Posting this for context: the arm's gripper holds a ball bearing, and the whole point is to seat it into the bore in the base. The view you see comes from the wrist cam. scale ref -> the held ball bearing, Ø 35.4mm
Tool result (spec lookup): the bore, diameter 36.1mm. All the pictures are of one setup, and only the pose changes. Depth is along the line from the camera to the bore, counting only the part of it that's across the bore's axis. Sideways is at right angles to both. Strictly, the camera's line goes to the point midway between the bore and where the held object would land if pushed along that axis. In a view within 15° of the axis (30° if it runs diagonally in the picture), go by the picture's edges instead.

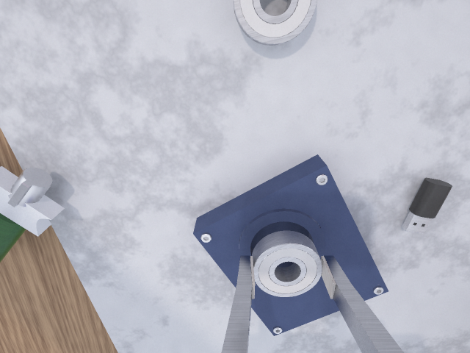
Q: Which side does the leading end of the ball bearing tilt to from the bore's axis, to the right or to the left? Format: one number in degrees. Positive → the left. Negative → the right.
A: 0

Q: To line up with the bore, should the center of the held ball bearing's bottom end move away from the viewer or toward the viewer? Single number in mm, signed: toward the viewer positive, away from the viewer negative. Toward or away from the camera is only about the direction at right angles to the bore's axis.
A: 0
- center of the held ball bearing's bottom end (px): [284, 257]
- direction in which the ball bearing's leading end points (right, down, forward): [0.00, -0.41, 0.91]
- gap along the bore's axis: 8 mm

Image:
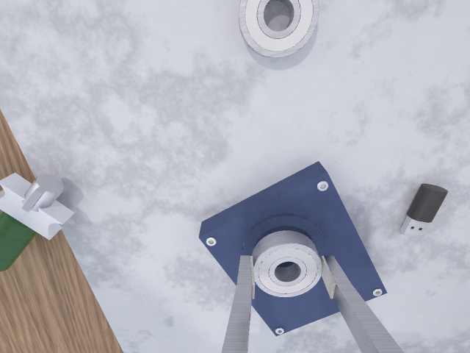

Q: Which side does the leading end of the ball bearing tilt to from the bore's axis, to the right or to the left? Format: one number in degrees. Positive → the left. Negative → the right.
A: 0

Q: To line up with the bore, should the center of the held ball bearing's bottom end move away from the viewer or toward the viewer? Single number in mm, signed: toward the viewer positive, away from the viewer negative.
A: -6
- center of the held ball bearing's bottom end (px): [284, 257]
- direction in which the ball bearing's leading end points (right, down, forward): [0.00, -0.40, 0.92]
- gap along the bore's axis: 12 mm

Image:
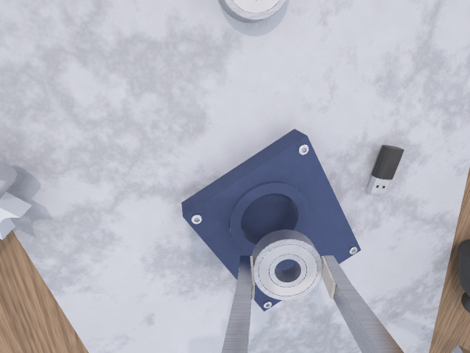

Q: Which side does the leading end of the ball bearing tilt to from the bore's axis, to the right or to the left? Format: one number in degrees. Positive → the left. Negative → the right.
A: -7

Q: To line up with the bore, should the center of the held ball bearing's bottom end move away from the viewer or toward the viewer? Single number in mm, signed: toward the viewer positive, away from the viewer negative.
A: 11
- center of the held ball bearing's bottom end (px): [284, 259]
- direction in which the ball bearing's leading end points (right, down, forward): [-0.01, -0.26, 0.97]
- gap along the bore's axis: 21 mm
